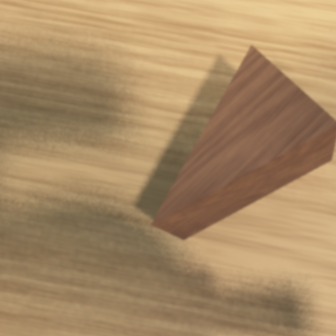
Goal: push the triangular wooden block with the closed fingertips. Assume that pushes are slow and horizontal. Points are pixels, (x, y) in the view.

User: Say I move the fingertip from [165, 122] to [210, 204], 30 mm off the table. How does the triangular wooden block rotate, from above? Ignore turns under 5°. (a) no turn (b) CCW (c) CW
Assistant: b
